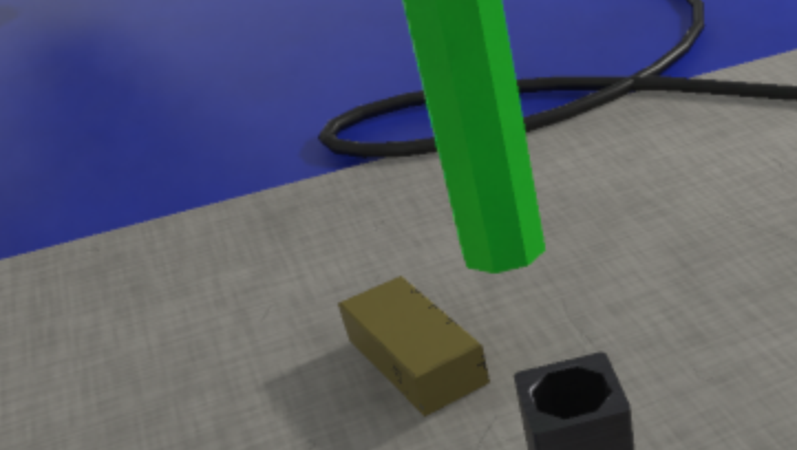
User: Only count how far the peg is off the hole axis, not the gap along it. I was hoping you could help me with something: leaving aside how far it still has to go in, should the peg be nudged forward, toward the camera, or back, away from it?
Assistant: forward

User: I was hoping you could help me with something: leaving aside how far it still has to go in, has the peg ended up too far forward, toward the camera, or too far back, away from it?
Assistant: back

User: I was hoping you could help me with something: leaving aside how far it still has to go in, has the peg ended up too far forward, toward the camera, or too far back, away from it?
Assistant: back

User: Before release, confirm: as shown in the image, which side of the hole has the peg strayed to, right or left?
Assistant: Left

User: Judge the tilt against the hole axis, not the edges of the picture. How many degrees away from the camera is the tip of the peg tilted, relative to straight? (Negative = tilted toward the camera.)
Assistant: -3.1°
